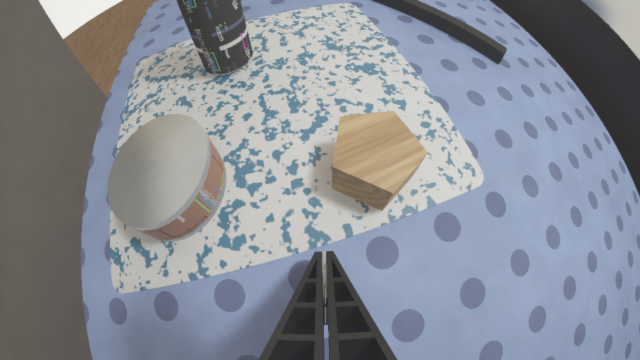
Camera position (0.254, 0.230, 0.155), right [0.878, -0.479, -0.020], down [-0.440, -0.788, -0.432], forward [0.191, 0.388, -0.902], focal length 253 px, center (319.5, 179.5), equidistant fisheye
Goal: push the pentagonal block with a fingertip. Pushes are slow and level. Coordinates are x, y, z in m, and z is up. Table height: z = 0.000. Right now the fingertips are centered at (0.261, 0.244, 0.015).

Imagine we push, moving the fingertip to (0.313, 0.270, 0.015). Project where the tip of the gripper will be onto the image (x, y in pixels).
(377, 185)

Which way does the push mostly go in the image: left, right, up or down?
up

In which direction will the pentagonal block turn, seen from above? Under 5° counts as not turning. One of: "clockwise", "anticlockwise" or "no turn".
anticlockwise

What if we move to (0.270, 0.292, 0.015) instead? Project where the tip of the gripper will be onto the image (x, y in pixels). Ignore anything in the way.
(298, 188)

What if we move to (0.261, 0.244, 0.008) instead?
(324, 265)

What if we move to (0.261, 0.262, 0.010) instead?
(309, 238)

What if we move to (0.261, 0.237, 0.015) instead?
(331, 276)

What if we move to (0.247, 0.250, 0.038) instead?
(290, 262)

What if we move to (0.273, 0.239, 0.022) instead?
(348, 261)
